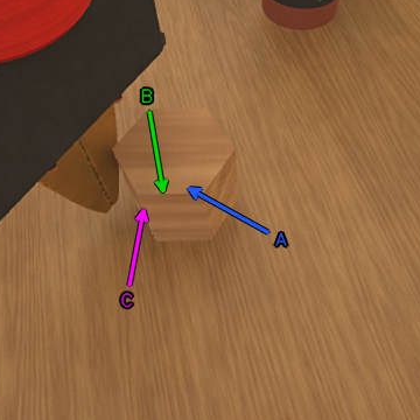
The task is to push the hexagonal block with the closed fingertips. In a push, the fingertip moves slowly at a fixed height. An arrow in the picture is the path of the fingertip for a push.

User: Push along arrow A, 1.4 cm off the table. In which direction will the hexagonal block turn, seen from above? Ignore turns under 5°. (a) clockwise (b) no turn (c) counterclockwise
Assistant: b
